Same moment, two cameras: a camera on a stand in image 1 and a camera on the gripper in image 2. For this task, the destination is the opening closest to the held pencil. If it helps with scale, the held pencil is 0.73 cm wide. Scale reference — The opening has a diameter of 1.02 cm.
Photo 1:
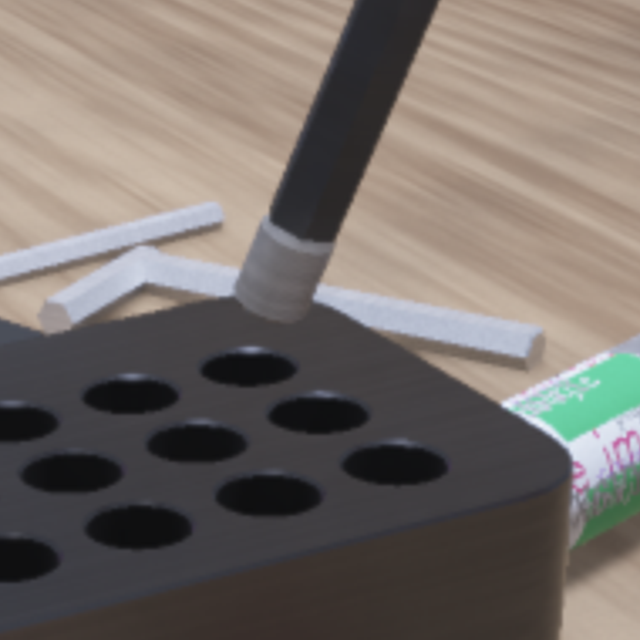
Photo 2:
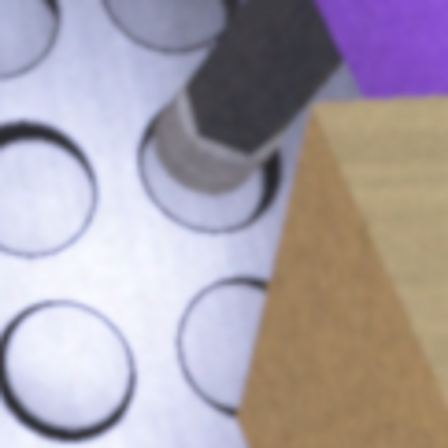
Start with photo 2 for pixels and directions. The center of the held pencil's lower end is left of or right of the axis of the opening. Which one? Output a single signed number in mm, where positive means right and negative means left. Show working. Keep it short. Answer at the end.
Leading end at [200, 150], opening at [209, 163]
Gap along the axis ≈ 18.9 mm
Pushed straight in, it lands at [192, 164]
Its miss has a component of 16.9 px left
Scale that way ≈ 13.29 px/mm
Offset = 16.9 / 13.29 = 1.3 mm
Answer: -1.3

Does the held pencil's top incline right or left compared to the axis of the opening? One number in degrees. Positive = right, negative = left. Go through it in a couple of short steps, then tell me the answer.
Leading end at [200, 150]
20 mm back along its center line: [277, 53]
If it were straight, that would be at [211, 132]
The difference has a component of 75.3 px right
At about 16.12 px/mm, that's 75.3 / 16.12 = 4.7 mm
Its top leans asin(4.7 / 20) = 14° that way, so its leading end points left
Answer: 14

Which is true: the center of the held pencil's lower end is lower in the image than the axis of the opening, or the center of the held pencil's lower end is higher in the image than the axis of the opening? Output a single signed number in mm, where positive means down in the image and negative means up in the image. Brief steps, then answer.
Leading end at [200, 150], opening at [209, 163]
Gap along the axis ≈ 18.9 mm
Pushed straight in, it lands at [192, 164]
Its miss has a component of 1.2 px down in the image
Scale that way ≈ 12.94 px/mm
Offset = 1.2 / 12.94 = 0.1 mm
Answer: 0.1

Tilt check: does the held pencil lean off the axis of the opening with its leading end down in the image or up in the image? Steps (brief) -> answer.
Leading end at [200, 150]
20 mm back along its center line: [277, 53]
If it were straight, that would be at [211, 132]
The difference has a component of 80.0 px up in the image
At about 15.52 px/mm, that's 80.0 / 15.52 = 5.2 mm
Its top leans asin(5.2 / 20) = 15° that way, so its leading end points down in the image
Answer: Down
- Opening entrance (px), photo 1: [268, 493]
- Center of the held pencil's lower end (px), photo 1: [266, 309]
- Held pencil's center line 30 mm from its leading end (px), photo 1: [386, 24]
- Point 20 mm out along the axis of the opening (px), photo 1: [272, 302]
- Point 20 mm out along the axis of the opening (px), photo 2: [219, 148]
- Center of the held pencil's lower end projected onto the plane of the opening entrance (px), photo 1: [262, 488]

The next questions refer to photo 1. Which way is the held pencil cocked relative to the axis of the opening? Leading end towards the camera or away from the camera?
Away

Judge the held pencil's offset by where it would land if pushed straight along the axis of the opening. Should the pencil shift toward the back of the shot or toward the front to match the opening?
Toward the front

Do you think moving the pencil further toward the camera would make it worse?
No
